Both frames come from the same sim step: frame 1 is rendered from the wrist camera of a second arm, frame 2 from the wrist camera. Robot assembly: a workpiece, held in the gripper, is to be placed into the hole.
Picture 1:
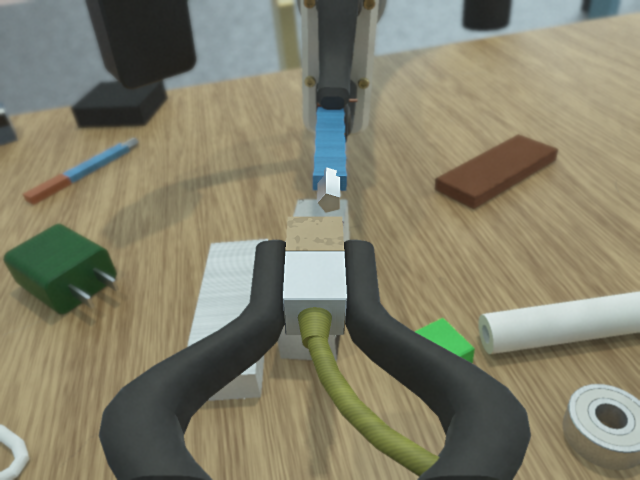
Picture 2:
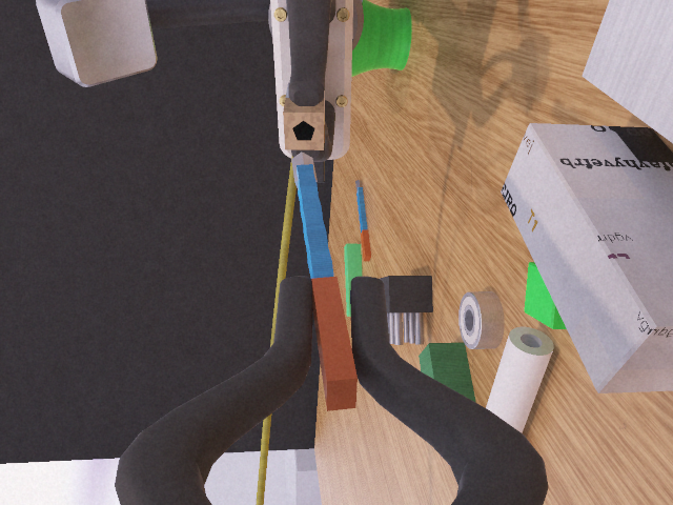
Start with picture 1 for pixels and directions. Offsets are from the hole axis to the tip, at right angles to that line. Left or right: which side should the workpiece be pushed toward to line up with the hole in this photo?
left
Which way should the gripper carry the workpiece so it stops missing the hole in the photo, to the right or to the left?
It should carry it to the left.
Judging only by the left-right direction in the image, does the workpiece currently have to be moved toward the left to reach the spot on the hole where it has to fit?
Yes
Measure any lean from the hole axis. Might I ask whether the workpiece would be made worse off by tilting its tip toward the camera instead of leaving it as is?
Yes
